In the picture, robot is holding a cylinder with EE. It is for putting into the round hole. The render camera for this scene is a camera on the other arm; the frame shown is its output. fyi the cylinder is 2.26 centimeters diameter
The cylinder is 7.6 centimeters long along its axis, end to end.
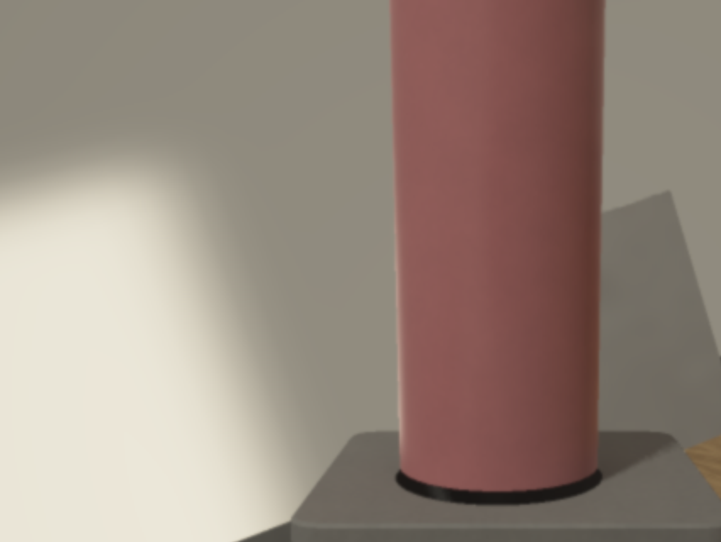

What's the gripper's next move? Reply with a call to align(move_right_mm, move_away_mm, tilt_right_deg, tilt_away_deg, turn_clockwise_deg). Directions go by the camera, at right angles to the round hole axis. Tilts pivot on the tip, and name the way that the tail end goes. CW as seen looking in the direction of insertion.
align(0.0, 0.0, 0, 0, 0)
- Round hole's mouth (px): (499, 474)
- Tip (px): (499, 462)
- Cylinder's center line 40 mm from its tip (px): (498, 100)
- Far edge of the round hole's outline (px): (499, 449)
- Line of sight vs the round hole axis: 74.4 degrees
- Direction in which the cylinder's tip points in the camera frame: [0.00, 0.98, 0.18]
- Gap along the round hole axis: 1.4 mm
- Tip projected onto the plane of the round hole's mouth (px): (499, 474)
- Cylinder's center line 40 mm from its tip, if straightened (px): (498, 100)
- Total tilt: 0.0 degrees
